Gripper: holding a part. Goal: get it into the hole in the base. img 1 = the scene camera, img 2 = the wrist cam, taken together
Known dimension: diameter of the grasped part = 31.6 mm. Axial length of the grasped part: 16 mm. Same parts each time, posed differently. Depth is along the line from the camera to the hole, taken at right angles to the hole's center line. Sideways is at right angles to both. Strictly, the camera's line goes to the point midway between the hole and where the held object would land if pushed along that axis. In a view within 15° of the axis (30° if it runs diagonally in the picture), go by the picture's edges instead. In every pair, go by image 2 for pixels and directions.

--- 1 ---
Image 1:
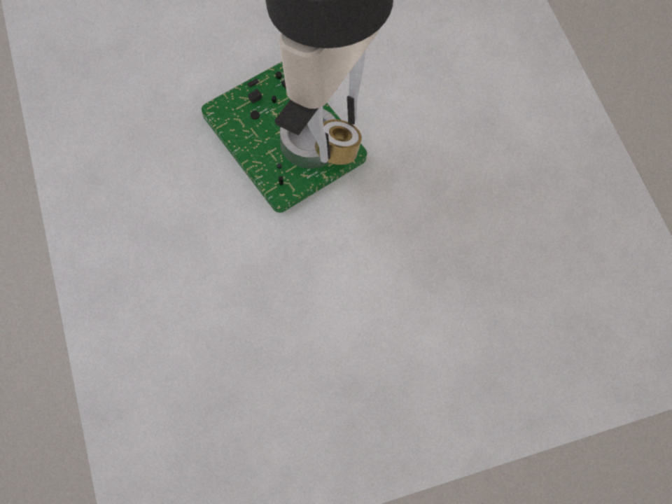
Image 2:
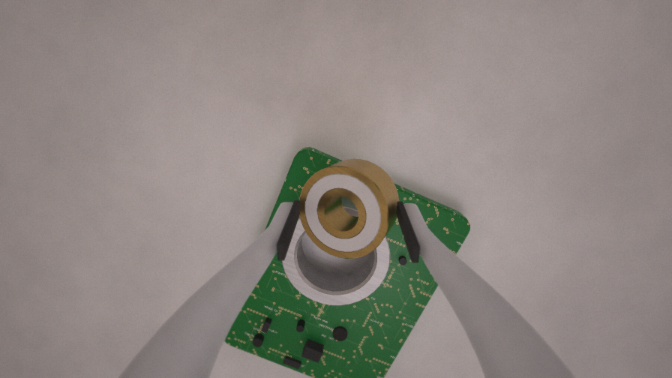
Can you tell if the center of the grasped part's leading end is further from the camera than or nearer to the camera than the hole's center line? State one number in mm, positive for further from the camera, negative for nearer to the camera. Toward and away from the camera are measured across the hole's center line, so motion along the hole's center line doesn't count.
-27.3
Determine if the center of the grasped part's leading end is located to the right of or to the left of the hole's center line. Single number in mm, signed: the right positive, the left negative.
7.6
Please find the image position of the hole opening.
[335, 258]
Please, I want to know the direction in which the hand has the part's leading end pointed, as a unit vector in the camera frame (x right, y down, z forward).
[0.38, -0.23, 0.89]

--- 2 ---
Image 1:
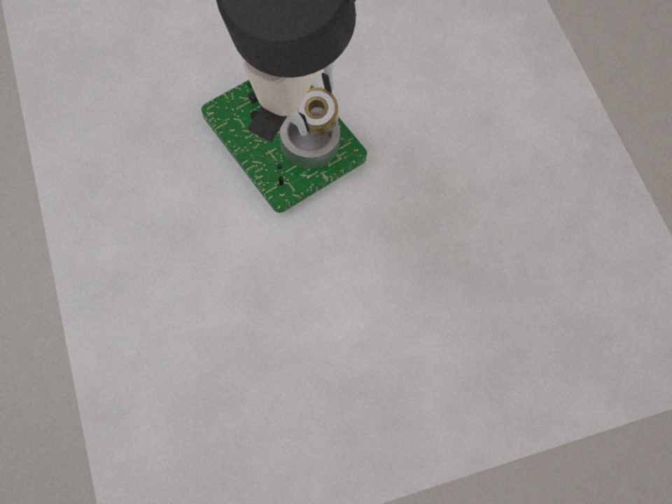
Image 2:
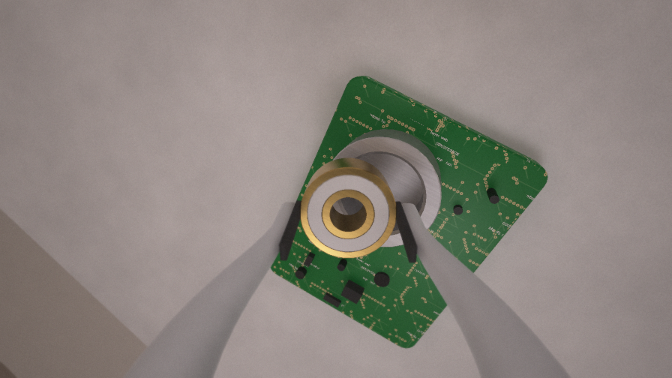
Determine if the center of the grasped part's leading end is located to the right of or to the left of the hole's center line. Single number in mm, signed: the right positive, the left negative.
-9.6
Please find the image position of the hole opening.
[379, 195]
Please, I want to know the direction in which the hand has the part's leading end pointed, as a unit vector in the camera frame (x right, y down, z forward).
[0.03, -0.28, 0.96]
